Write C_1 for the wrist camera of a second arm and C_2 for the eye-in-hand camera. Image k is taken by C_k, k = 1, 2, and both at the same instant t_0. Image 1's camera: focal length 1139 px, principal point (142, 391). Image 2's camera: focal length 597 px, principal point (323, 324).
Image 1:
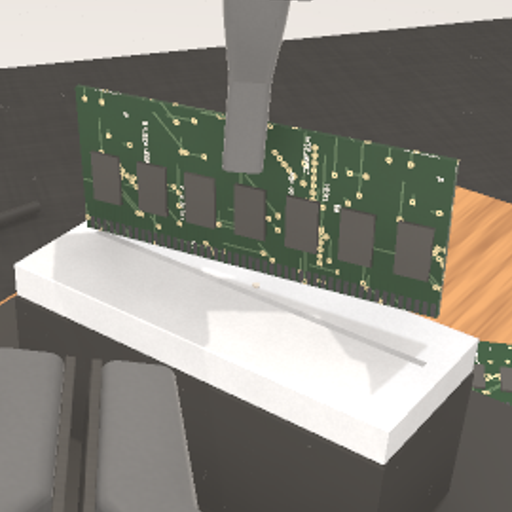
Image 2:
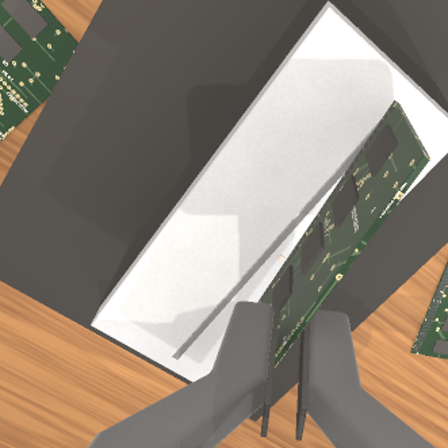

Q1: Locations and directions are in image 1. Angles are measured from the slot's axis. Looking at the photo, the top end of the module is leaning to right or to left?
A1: left
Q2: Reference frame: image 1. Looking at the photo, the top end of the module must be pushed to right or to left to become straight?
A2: right
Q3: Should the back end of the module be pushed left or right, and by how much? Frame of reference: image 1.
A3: Right, 3°
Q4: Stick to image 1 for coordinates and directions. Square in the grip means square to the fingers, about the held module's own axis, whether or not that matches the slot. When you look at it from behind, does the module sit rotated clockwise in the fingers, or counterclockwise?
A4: clockwise
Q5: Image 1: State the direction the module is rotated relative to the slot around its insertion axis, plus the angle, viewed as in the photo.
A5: counterclockwise, 7°
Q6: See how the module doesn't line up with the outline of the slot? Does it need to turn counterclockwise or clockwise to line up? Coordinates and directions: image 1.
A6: clockwise
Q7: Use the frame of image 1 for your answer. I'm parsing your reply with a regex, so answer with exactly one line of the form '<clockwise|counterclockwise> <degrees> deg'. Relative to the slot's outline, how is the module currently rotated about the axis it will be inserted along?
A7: counterclockwise 7 deg
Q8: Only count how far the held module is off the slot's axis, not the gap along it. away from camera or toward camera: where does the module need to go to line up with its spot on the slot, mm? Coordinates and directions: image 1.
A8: toward camera, 5.3 mm
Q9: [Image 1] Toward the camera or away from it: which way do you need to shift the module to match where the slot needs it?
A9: Toward
